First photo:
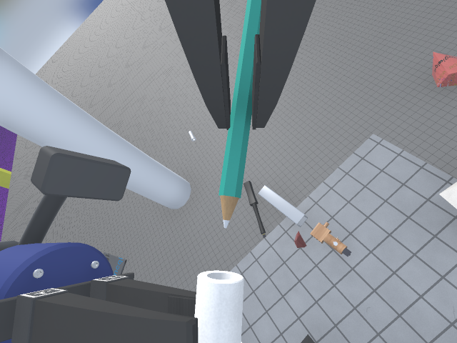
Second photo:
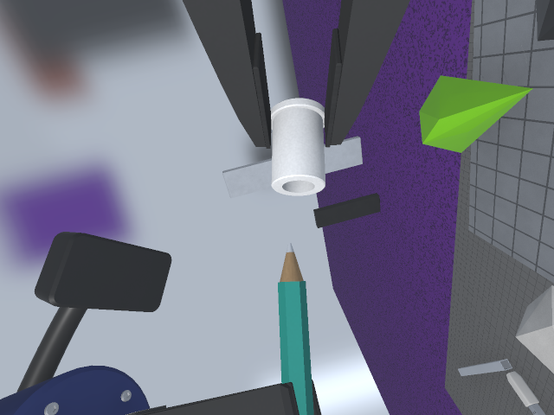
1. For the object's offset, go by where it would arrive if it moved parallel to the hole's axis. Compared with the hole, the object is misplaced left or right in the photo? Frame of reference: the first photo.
Right

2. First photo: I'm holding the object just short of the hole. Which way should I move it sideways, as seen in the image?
Left.

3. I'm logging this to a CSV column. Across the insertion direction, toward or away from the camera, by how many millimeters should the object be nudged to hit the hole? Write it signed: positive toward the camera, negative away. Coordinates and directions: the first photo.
-4.1

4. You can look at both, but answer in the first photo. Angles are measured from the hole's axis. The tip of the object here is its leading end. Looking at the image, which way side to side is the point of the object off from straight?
Left

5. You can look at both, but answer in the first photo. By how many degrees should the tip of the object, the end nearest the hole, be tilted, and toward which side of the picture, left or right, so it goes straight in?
5° to the right

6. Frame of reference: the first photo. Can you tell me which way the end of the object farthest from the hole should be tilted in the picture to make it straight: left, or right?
Left
